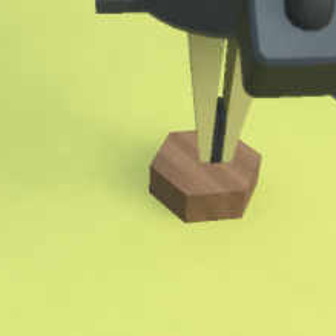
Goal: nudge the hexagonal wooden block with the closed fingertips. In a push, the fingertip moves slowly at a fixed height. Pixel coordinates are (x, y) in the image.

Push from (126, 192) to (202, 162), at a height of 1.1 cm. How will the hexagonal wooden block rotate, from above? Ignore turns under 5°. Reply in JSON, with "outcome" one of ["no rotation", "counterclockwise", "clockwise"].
{"outcome": "clockwise"}
